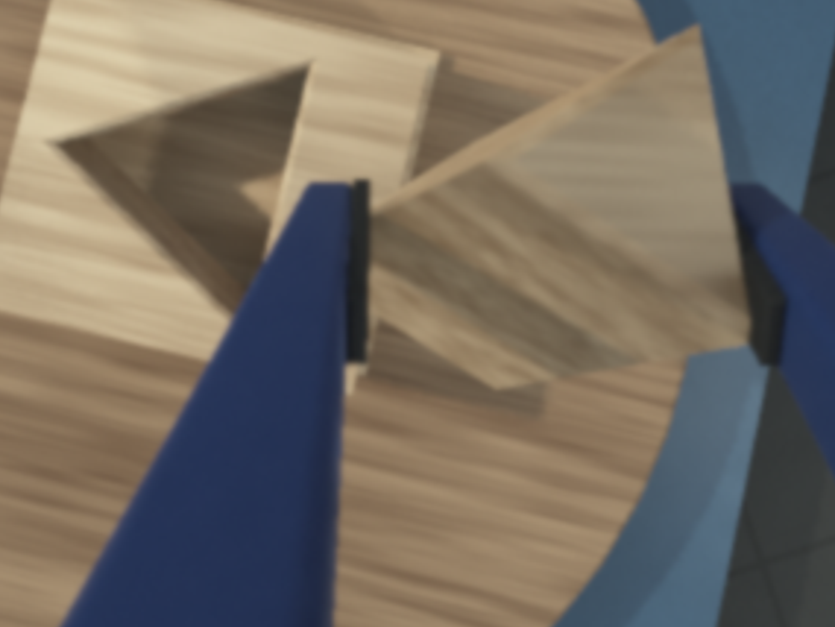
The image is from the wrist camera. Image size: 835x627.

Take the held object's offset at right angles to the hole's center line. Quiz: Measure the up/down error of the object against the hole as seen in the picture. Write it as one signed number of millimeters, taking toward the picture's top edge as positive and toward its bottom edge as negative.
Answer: -9.8 mm

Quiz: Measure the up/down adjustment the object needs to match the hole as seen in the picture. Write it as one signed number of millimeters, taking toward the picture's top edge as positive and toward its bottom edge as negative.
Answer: +9.8 mm

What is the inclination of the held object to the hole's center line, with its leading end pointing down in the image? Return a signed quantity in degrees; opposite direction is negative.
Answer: +17.0

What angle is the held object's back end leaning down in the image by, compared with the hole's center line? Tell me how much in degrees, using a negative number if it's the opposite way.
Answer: -17.0

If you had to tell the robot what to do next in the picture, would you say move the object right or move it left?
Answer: I'd say move it left.

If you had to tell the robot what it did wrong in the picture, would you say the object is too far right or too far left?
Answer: I'd say it's too far right.

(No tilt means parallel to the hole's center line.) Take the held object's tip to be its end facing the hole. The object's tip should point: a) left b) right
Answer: b

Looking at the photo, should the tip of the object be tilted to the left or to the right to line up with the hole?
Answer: To the right.

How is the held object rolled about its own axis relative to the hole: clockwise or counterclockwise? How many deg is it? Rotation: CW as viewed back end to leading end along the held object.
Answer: Counterclockwise, 13.2°

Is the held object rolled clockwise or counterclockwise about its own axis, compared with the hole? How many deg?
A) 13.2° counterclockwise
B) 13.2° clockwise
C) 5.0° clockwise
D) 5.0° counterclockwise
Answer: A
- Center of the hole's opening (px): [203, 179]
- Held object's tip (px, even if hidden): [416, 262]
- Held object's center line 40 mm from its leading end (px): [599, 191]
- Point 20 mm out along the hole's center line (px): [178, 190]
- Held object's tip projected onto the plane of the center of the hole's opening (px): [414, 252]
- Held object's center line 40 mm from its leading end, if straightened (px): [428, 321]
